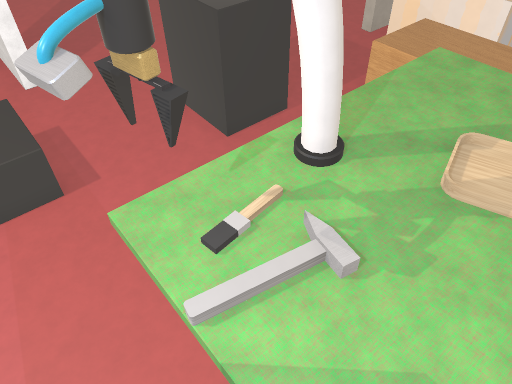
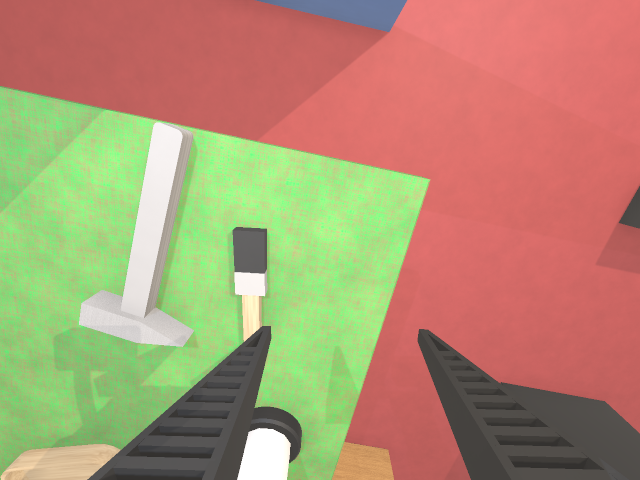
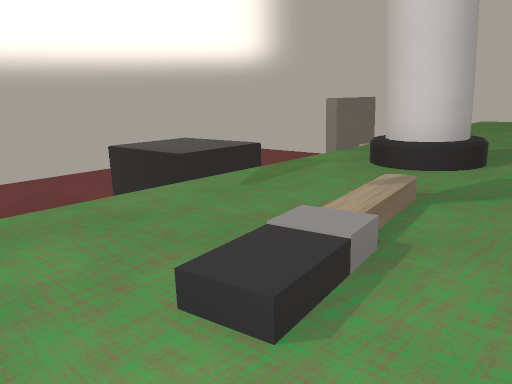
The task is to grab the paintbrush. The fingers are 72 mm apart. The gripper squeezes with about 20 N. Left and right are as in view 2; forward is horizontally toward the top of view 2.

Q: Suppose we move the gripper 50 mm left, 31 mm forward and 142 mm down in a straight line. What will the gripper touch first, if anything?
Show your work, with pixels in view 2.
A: Path of the gripper's tip: [344, 333] to [282, 208]
Height above the table: 159 mm to 17 mm
Nothing is in the way.
Answer: Nothing
